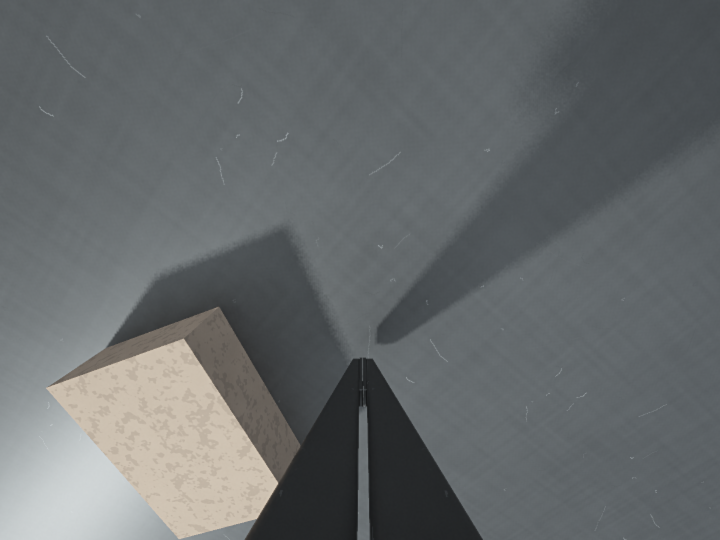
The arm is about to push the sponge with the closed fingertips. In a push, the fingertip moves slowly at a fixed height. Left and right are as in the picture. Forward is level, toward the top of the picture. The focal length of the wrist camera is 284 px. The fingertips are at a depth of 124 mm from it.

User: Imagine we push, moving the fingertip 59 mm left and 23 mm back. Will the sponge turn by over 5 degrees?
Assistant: No.
